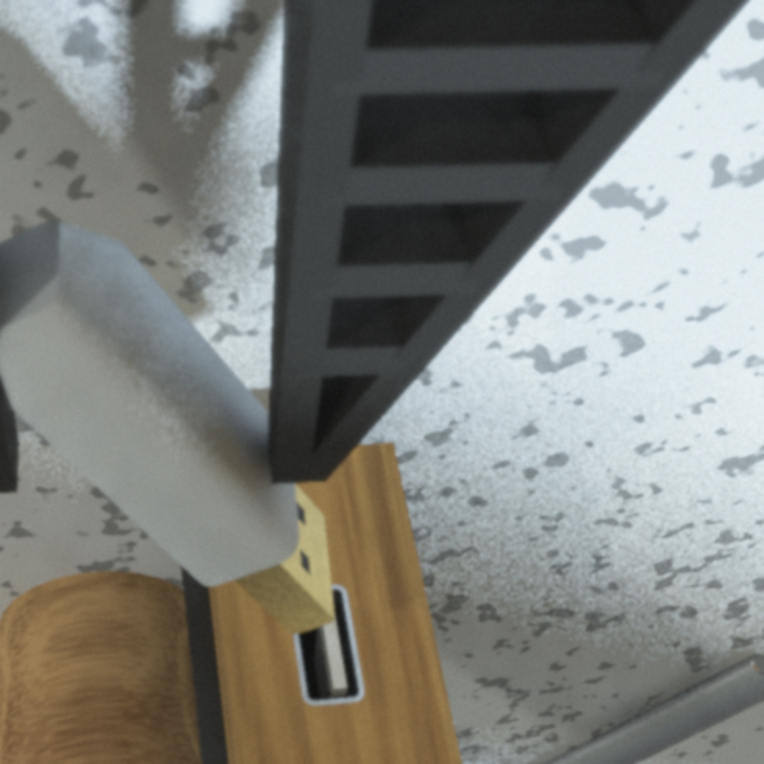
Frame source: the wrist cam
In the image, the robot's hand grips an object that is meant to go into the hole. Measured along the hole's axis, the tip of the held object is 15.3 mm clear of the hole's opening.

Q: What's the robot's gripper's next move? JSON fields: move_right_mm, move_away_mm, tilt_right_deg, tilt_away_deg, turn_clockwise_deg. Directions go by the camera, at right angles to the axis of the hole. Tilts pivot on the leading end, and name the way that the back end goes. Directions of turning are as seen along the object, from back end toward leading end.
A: {"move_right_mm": 2.4, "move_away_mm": 1.7, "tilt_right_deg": 29, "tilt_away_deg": 5, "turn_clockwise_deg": -3}
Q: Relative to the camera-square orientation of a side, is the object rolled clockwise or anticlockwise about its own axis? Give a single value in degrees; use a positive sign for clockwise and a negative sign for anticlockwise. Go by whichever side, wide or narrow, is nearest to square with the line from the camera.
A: 31
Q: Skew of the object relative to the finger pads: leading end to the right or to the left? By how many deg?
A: 30 degrees right
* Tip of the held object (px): (308, 574)
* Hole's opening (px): (325, 643)
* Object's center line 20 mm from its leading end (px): (201, 462)
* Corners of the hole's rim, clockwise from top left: (291, 592), (341, 588), (360, 697), (308, 701)
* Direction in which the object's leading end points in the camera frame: [0.48, 0.51, 0.72]
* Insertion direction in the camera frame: [-0.02, 0.58, 0.81]
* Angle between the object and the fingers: 30 degrees
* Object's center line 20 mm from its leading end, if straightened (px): (322, 443)
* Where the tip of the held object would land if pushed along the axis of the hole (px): (300, 655)
